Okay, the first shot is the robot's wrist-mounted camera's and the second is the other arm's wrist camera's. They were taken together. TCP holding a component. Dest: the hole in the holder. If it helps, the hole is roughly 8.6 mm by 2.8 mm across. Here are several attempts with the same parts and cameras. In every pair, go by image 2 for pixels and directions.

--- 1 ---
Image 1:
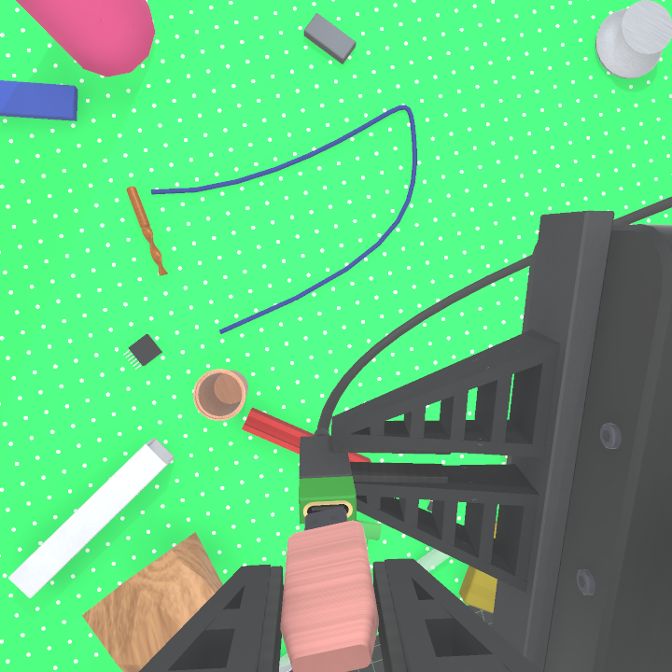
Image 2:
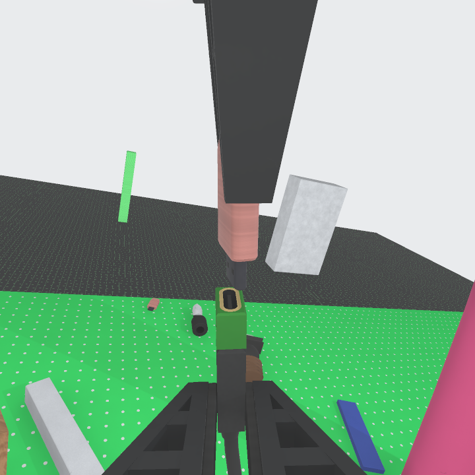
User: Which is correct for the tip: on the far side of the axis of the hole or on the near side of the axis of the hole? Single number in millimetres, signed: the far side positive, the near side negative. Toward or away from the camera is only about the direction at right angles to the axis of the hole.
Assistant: 1
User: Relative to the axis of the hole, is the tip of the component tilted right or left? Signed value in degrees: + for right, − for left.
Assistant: -0.3
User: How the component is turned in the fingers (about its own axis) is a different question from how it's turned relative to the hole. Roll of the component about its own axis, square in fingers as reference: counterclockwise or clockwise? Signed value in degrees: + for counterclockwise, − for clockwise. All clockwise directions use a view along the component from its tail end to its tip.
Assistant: 11.2
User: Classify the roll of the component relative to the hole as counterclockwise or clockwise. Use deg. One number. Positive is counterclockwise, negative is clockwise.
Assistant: 11.2
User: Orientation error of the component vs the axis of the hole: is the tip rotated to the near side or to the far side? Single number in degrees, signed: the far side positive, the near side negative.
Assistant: -1.3
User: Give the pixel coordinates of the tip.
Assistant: (236,282)

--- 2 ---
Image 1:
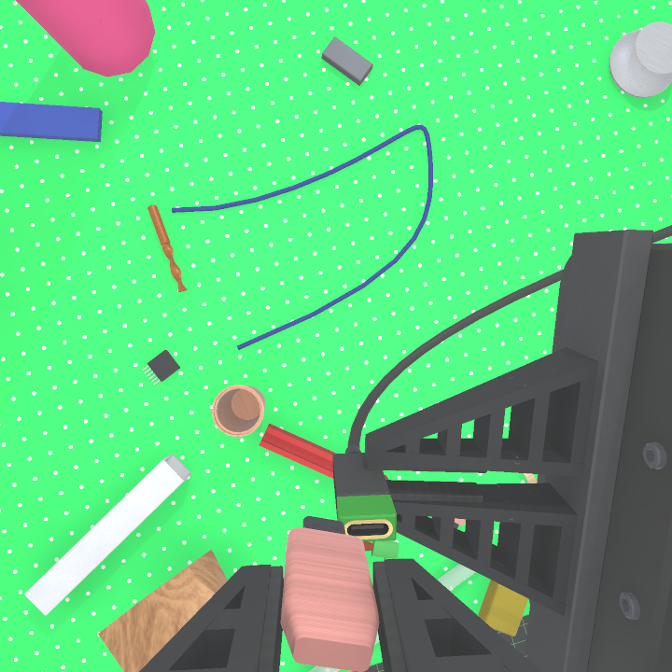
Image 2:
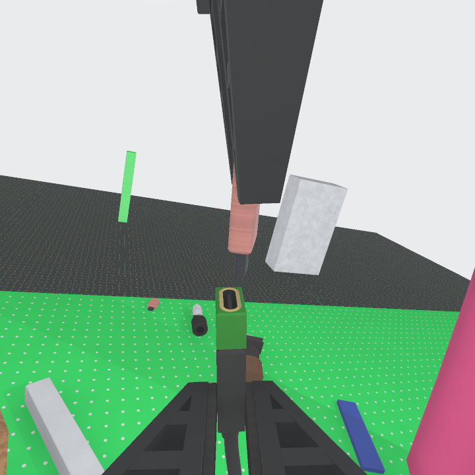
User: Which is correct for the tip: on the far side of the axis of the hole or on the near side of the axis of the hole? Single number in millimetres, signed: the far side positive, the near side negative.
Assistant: 9
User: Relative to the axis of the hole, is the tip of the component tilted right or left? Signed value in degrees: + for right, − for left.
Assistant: -3.8
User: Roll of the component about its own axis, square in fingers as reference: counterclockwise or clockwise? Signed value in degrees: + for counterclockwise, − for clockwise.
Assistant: -13.1
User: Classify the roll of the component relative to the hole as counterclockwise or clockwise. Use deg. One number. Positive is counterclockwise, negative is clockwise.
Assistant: -13.1
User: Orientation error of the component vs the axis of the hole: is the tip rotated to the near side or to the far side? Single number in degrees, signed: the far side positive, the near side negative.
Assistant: 0.6
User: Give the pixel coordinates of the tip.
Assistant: (240,271)

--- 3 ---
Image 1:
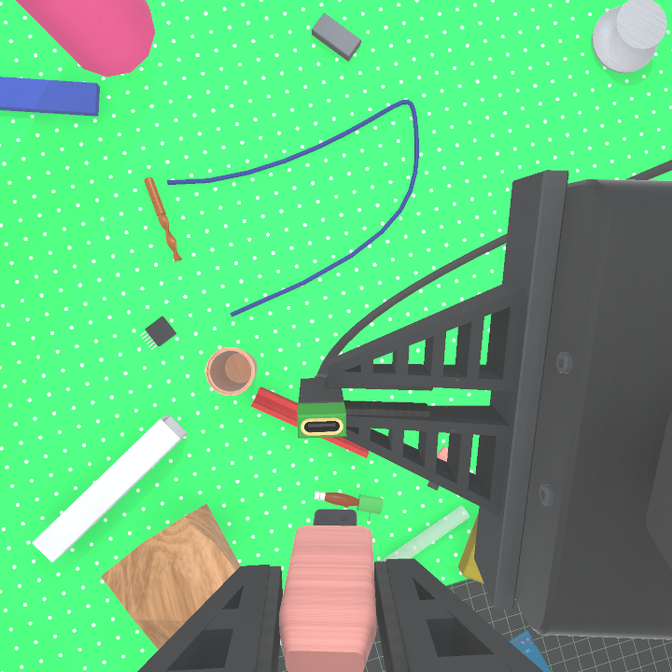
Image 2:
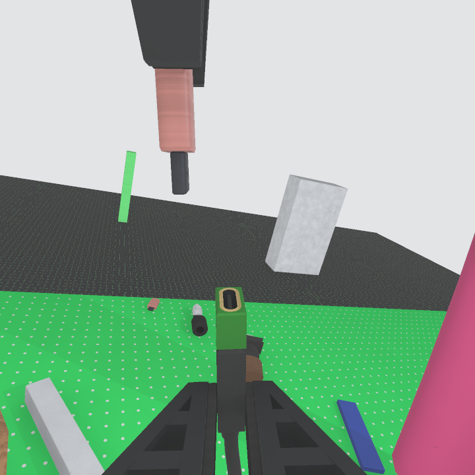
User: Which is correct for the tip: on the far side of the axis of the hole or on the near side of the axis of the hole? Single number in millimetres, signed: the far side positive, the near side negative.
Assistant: -2
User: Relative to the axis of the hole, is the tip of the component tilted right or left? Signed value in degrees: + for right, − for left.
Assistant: 0.4
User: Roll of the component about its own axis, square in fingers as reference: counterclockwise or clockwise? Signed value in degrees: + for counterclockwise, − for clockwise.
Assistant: 0.0
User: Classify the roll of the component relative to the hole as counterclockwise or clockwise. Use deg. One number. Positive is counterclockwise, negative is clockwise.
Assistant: 0.0
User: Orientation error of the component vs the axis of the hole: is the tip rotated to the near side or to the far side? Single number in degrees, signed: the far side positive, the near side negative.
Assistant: -5.1
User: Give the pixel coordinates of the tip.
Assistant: (181,192)

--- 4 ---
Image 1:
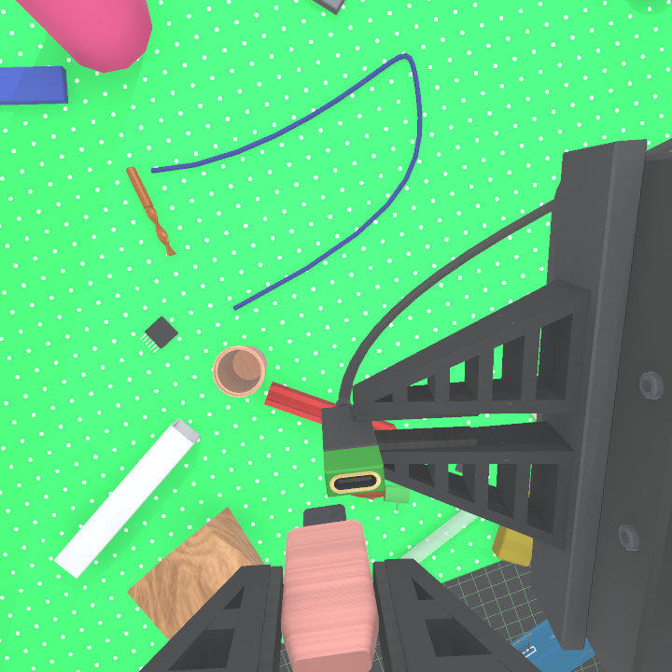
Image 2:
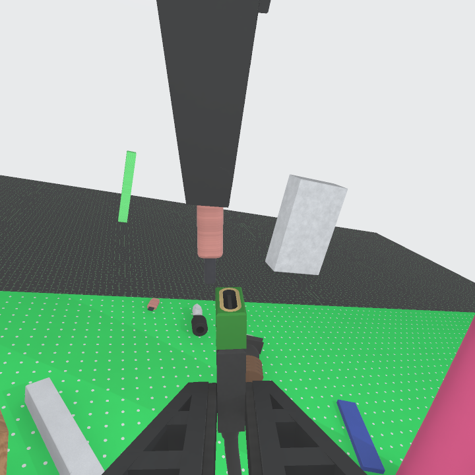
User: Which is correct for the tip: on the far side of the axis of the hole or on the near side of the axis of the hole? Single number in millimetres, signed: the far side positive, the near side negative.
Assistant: 7
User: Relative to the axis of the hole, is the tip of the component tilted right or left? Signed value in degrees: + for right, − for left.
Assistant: -1.1
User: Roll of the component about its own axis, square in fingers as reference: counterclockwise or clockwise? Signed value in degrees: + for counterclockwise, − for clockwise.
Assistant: 6.4
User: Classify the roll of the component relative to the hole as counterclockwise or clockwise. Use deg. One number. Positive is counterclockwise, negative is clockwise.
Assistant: 1.5
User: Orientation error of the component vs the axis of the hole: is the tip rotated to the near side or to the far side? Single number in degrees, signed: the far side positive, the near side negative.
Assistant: 0.4
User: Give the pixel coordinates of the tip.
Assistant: (209,276)

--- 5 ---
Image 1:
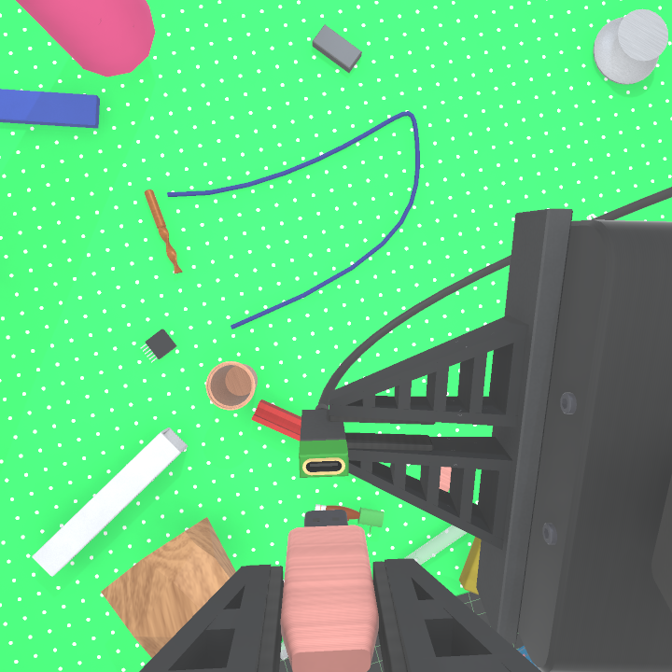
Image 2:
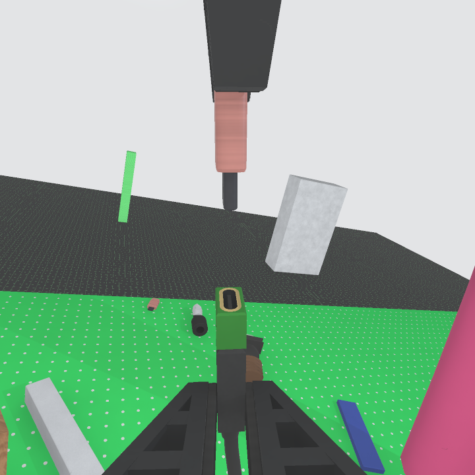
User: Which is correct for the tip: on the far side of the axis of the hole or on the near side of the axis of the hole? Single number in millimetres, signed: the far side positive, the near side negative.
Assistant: 0
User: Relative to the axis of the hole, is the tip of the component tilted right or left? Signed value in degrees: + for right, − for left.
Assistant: 0.0
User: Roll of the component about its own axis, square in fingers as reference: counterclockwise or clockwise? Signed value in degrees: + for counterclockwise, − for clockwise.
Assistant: 0.0
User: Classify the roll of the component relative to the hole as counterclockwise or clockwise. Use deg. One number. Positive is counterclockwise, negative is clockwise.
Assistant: 0.0
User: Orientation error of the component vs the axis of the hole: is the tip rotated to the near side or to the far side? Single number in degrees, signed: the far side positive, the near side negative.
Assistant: 0.0
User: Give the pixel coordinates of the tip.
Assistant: (229,205)
